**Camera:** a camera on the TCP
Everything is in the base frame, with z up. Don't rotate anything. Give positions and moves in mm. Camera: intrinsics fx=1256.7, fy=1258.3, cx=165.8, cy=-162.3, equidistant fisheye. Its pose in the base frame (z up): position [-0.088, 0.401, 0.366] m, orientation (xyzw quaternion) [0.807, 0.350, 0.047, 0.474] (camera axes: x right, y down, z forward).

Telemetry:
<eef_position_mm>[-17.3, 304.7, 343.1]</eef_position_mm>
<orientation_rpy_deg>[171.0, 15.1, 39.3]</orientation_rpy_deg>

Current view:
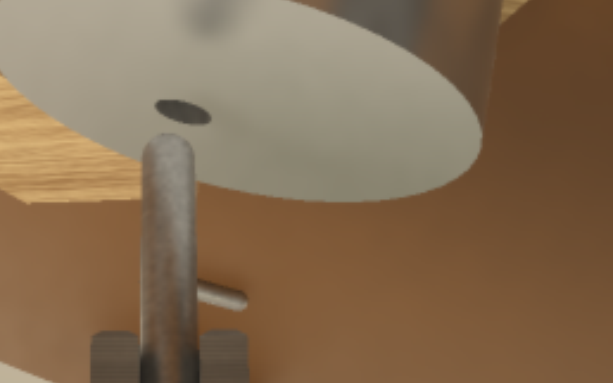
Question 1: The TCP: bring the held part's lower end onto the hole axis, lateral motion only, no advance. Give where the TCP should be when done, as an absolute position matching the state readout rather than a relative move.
[-12.1, 298.4, 343.1]
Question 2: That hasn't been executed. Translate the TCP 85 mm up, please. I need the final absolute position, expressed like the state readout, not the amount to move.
[-17.3, 304.7, 428.1]
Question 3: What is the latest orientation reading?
[171.0, 15.1, 39.3]
